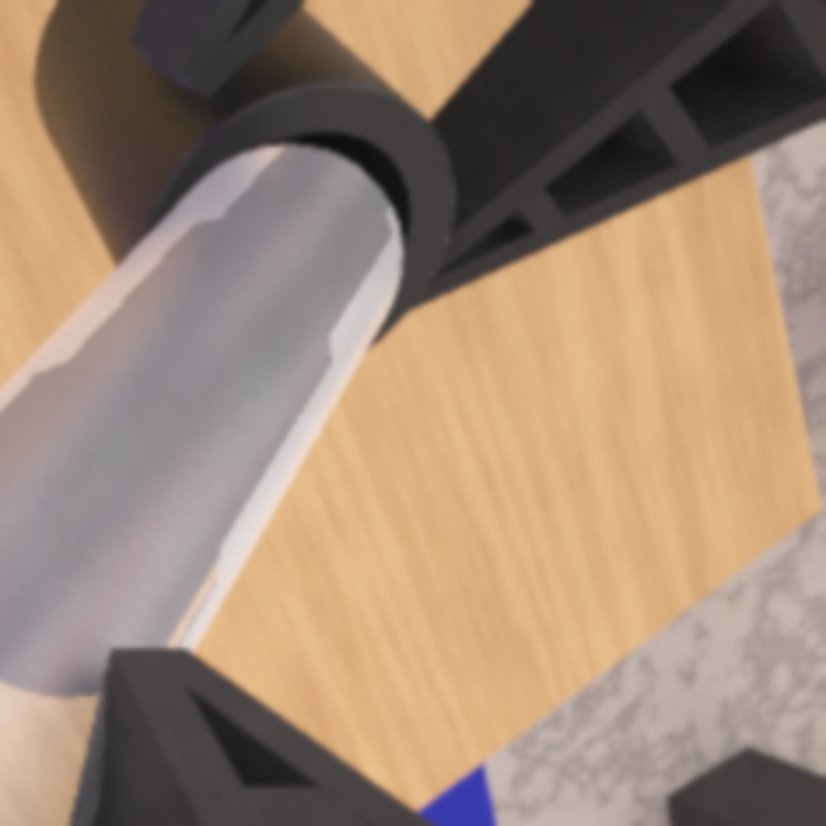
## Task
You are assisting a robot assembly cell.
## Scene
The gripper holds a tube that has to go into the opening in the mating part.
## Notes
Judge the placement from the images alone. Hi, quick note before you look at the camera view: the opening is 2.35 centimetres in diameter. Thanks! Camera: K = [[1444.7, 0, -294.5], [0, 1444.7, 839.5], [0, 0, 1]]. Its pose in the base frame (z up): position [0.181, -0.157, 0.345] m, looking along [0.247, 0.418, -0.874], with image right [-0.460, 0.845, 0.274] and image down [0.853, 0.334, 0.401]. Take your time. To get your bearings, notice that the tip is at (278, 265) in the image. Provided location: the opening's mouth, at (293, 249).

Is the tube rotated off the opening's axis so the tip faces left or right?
right

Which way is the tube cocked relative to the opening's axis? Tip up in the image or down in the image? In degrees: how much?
down, 1°

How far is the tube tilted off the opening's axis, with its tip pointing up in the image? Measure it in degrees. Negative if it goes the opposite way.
-1

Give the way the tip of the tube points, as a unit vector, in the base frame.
[-0.57, 0.50, -0.65]

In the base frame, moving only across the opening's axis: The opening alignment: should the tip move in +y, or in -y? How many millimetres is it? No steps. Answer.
+y, 6 mm

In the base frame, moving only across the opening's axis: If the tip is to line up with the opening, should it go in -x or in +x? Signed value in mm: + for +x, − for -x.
0

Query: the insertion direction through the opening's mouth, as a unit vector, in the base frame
[-0.41, 0.08, -0.91]

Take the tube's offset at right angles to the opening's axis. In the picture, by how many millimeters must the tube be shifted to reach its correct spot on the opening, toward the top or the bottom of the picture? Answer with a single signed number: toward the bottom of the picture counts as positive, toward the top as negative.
+3 mm

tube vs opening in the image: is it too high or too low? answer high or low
high

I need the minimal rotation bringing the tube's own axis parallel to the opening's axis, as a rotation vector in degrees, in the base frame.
[-24, -15, 9]
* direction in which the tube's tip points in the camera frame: [0.50, -0.58, 0.64]
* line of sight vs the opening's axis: 29°
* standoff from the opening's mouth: 11 mm
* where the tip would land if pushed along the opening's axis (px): (247, 223)
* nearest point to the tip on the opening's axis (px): (326, 293)
